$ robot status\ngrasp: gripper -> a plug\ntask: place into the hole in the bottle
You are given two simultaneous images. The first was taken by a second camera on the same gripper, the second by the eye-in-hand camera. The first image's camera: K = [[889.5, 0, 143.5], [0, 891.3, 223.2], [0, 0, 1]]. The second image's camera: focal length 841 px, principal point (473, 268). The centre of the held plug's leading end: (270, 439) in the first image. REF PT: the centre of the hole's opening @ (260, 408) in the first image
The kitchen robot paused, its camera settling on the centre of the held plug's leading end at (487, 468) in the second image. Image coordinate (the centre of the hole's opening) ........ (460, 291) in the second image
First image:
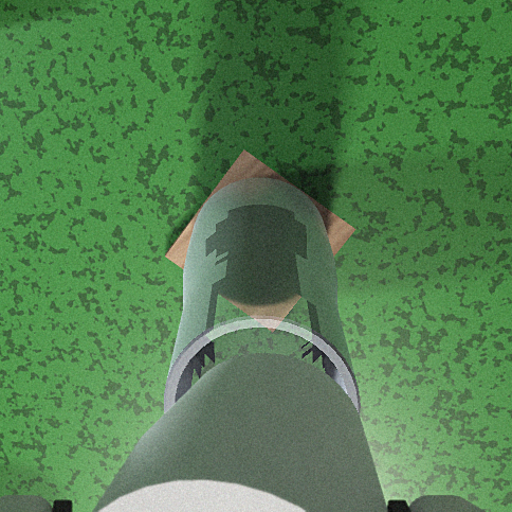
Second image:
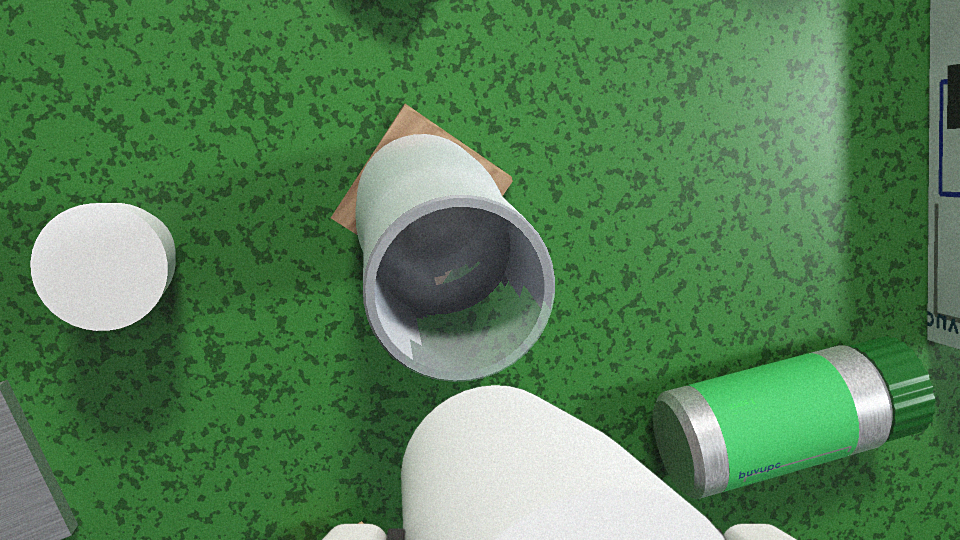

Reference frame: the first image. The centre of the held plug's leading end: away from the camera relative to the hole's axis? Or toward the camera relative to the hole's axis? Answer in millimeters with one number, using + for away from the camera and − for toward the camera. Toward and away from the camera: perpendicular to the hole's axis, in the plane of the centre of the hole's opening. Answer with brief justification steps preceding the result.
The first image: leading end at (270, 439), hole at (260, 408)
The second image: leading end at (487, 468), hole at (460, 291)
Let g be the gap along the axis, d the offset away from the first image's camera, and s the offset to the right in the first image
s ≈ 1.1 mm
In the first image it looks 3.3 mm out along the axis: 0.44 g + 0.9 d - 0.01 s = 3.3
In the second image it looks 20.4 mm out along the axis: 0.28 g - 0.91 d - 0.31 s = 20.4
Solving: g = 33.2 mm, d = -12.6 mm
Answer: -12.6
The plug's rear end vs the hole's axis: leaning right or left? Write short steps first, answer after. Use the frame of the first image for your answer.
Leading end at (270, 439)
10 mm back along its center line: (258, 486)
If it were straight, that would be at (271, 487)
The difference has a component of 13.6 px left
At about 10.04 px/mm, that's 13.6 / 10.04 = 1.4 mm
Its rear end leans asin(1.4 / 10) = 8° that way, so its leading end points right
Answer: Left
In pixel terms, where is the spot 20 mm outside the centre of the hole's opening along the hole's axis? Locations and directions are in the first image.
(261, 477)
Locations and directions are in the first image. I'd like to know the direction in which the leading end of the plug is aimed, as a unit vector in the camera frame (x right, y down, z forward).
[0.25, -0.25, 0.93]
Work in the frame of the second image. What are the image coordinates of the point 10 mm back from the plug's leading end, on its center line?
(512, 509)
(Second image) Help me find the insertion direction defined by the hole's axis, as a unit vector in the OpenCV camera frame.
[-0.12, -0.23, 0.97]
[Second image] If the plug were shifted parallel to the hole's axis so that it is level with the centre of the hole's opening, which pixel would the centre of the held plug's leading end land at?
(457, 369)
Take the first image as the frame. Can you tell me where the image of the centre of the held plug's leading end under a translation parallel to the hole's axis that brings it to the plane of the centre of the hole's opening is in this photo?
(266, 330)
